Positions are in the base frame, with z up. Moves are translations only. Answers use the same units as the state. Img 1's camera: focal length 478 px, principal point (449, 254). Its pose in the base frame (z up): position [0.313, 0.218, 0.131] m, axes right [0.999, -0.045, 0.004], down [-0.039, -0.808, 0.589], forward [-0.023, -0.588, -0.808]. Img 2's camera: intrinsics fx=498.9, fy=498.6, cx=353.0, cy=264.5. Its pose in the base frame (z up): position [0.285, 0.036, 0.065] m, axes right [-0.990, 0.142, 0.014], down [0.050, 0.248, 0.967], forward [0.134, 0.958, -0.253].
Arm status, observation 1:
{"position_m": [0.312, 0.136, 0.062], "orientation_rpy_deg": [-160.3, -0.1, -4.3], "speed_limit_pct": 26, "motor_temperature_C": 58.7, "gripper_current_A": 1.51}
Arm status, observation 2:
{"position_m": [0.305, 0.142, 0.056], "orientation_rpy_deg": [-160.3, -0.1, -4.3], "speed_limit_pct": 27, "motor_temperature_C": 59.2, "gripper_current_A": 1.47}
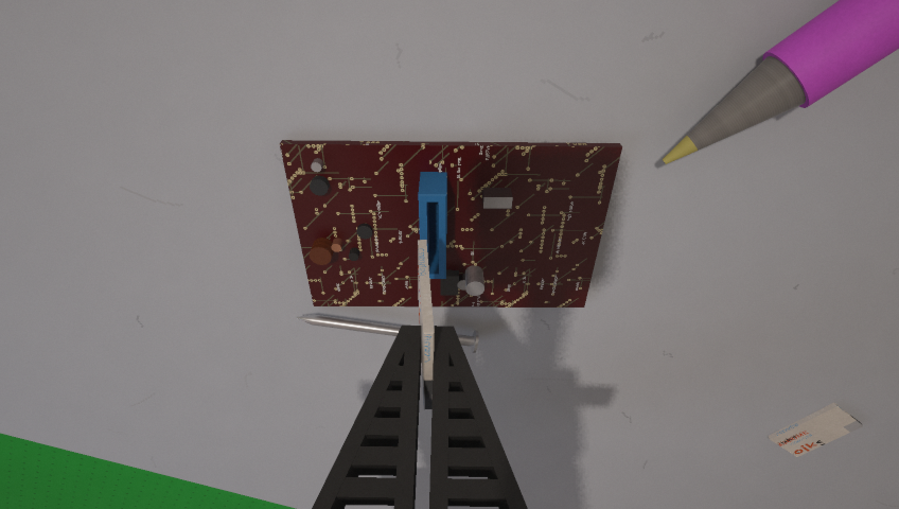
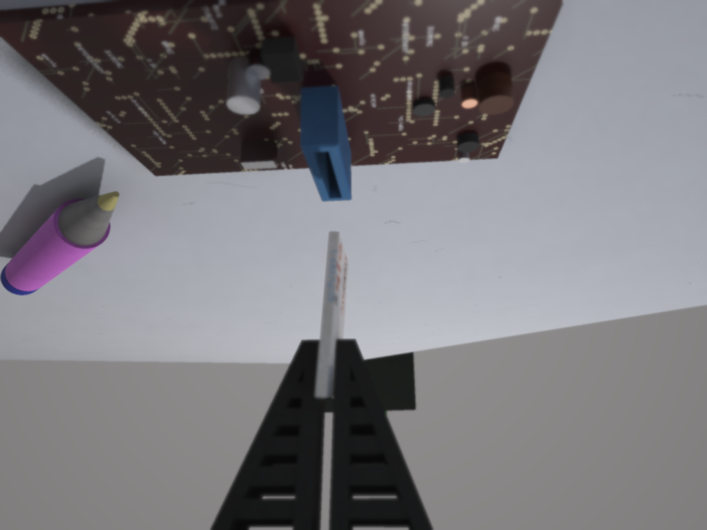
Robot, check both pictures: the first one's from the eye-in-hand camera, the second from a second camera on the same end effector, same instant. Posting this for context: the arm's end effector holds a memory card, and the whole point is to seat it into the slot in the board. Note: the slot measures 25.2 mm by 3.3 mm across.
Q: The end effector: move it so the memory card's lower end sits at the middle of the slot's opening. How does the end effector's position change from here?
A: [0.002, 0.000, -0.017]

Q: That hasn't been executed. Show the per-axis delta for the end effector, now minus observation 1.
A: [-0.007, 0.006, -0.006]
